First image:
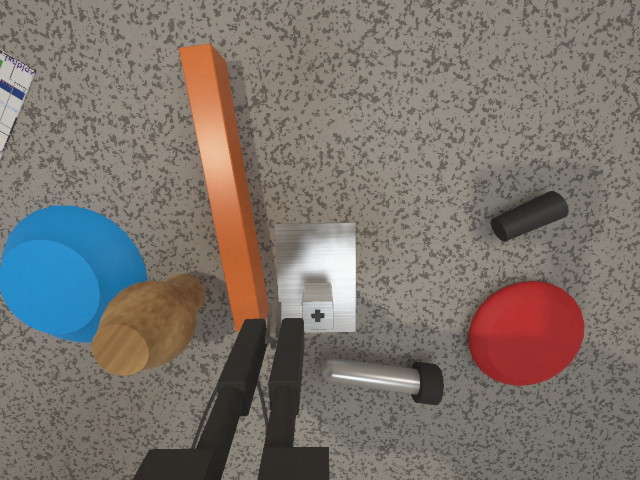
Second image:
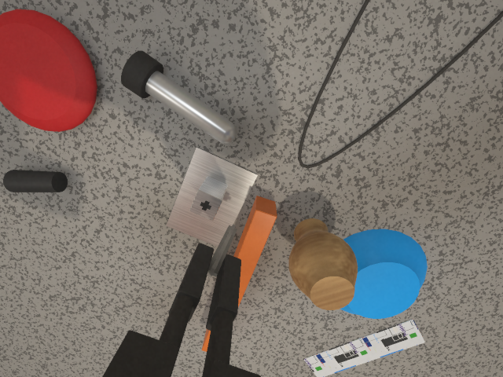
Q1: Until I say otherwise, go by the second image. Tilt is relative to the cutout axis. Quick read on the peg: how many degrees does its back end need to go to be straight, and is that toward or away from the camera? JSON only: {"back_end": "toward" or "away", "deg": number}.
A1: {"back_end": "toward", "deg": 4}
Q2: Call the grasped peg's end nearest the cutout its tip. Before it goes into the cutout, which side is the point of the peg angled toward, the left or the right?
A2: It's angled toward the right.
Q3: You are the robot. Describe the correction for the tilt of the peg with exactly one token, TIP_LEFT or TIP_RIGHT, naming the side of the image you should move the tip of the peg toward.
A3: TIP_LEFT
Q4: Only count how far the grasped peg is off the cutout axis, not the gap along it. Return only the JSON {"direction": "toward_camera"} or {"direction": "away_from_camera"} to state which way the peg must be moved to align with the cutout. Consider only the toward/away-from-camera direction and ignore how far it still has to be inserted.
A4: {"direction": "toward_camera"}
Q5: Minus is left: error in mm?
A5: 24.8 mm
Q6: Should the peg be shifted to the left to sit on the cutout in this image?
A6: Yes
